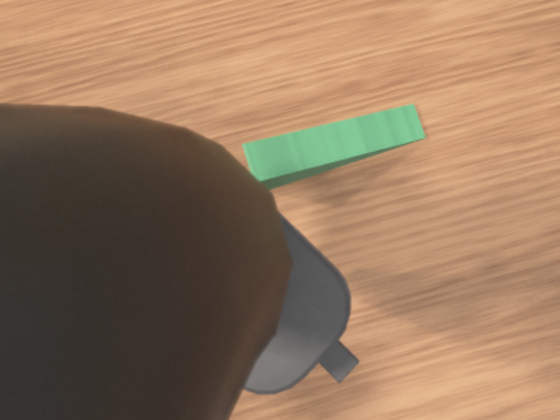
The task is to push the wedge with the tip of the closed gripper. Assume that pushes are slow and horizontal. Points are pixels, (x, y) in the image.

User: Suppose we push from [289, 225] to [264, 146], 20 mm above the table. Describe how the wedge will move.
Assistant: It slides, and turns clockwise by about 30° (seen from above).

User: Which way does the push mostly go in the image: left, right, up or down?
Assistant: up
